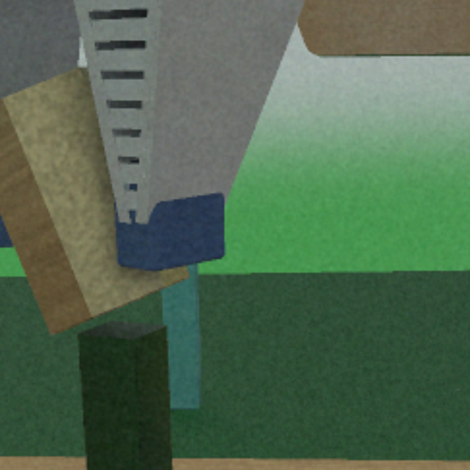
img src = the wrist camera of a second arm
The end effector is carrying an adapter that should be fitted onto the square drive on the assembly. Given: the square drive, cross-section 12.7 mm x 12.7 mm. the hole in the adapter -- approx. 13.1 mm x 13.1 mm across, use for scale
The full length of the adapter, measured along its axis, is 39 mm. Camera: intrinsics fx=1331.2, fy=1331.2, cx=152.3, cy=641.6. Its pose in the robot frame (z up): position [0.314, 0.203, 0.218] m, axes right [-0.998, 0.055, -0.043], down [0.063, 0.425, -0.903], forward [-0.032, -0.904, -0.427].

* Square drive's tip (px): (122, 329)
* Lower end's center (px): (121, 306)
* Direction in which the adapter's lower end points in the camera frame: [0.38, 0.89, 0.24]
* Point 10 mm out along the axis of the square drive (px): (119, 275)
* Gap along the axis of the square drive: 4.9 mm
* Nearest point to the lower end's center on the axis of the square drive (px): (121, 303)
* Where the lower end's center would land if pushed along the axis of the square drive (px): (122, 333)
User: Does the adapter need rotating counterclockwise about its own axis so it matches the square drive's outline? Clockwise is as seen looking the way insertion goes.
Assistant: Yes
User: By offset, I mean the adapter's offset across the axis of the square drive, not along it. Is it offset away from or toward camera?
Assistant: Toward
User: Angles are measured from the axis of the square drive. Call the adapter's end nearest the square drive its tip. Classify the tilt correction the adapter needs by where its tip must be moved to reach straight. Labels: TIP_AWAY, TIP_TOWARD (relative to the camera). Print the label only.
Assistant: TIP_AWAY
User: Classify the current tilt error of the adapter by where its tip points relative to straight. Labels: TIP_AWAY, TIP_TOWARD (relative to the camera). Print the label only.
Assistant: TIP_TOWARD
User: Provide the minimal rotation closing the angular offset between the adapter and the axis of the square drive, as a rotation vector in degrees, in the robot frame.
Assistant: [-11, -19, 0]
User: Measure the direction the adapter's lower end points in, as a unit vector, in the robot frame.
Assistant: [-0.33, 0.19, -0.93]
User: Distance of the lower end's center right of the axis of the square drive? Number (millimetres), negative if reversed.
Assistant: 0.0
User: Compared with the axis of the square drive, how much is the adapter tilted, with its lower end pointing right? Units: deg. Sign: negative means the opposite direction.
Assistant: 20
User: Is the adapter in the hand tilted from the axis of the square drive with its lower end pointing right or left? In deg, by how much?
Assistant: Right, 20°
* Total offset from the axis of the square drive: 3.1 mm
